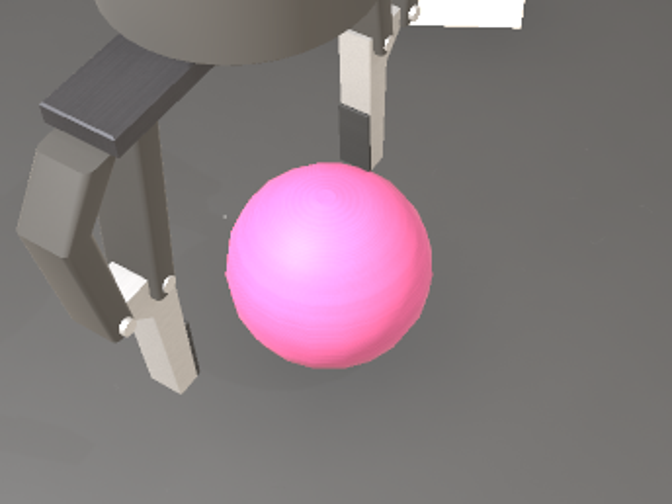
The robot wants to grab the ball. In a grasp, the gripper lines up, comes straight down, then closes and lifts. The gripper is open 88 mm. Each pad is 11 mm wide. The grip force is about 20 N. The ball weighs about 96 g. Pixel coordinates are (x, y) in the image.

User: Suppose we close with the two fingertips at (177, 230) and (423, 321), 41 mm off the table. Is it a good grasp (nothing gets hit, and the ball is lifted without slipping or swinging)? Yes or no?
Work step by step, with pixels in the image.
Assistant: Way in: clear.
The fingers overlap it by 25 mm from their tips.
Width at the pads: 61 mm
Once gripped, the pads press on it about 20° from head-on.
Weight: about 96 g
Center of mass: (329, 266), 13 mm horizontally from the middle of where it's gripped
The pads can hold that.
Answer: Yes
